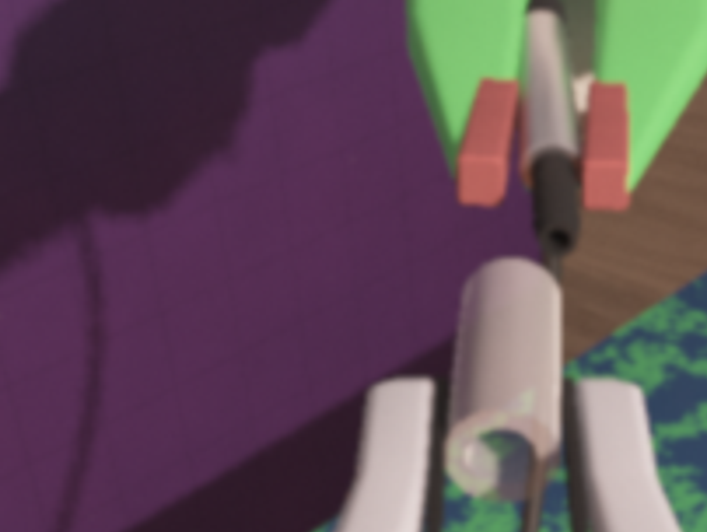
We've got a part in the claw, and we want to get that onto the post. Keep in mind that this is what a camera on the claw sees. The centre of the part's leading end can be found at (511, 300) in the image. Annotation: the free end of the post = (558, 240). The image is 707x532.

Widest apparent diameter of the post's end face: 39 px
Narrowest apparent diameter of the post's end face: 34 px
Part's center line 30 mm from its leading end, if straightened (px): (515, 449)
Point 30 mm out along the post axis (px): (569, 361)
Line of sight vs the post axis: 28 degrees
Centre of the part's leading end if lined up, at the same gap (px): (565, 324)
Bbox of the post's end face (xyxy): [538, 222, 578, 257]
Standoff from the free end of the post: 0.022 m
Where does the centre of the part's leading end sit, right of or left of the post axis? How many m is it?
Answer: Left, 0.006 m
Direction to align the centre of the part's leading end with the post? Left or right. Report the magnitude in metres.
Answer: Right, 0.006 m
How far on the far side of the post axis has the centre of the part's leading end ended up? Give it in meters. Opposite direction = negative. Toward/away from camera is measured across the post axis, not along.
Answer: -0.004
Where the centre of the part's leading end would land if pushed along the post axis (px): (509, 217)
